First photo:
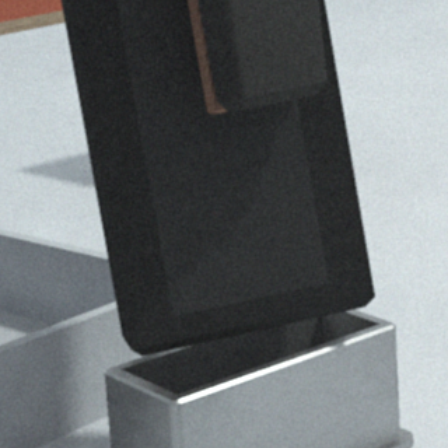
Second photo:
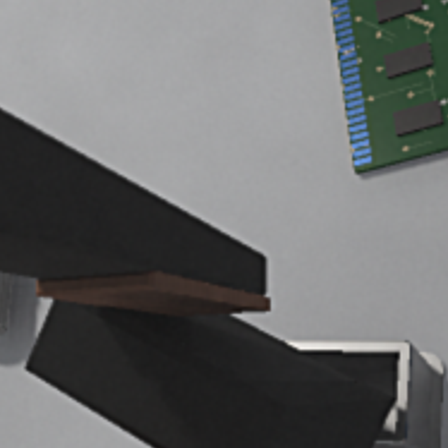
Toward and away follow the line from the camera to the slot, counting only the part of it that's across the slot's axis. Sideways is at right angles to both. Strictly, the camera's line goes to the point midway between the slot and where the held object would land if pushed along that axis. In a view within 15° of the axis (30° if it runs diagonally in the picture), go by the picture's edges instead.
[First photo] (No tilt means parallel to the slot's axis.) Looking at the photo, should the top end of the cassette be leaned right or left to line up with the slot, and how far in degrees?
Right, 6°
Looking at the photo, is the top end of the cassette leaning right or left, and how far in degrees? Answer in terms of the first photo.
Left, 6°
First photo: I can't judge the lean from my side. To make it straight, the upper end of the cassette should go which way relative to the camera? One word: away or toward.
toward
